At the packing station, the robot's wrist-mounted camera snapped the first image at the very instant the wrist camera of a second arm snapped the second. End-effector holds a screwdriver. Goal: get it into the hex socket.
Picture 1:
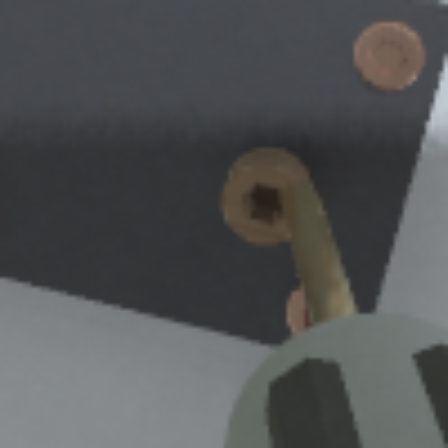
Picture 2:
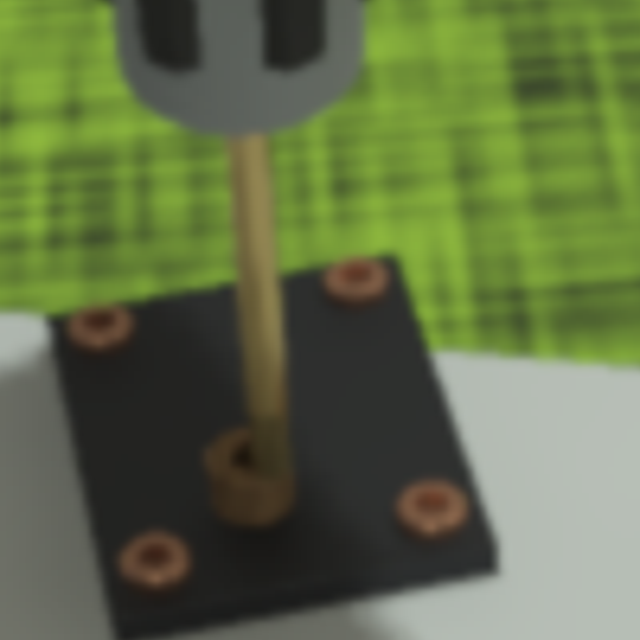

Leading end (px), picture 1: (299, 196)
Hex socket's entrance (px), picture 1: (264, 204)
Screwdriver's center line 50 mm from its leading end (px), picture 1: (362, 416)
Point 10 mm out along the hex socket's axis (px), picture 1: (253, 237)
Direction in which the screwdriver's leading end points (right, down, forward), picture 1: [-0.18, -0.37, 0.91]
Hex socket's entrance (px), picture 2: (247, 453)
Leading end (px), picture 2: (271, 467)
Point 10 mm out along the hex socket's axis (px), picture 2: (237, 375)
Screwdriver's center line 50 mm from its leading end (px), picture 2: (243, 90)
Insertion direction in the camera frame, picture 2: [0.05, 0.67, 0.74]
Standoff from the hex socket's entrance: 0 mm
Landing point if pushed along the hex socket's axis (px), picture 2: (272, 470)
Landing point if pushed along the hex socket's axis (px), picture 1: (299, 195)

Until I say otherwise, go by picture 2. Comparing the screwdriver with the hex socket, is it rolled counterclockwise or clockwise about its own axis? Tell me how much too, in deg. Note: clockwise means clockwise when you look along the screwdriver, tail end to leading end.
Hard to tell from this view: probably between 4 degrees counterclockwise and 32 degrees counterclockwise. I'd look again from closer, or from another side.

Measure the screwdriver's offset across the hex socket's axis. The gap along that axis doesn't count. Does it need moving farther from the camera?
Yes.

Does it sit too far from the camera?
No.

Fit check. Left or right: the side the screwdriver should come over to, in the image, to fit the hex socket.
Left

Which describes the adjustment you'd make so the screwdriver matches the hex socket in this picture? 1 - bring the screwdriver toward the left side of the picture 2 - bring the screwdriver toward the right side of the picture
1

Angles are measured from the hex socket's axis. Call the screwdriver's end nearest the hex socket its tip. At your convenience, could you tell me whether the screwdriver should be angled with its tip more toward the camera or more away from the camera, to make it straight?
Toward

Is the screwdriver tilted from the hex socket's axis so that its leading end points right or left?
Left

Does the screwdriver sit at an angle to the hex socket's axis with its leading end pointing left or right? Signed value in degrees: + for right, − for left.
-2
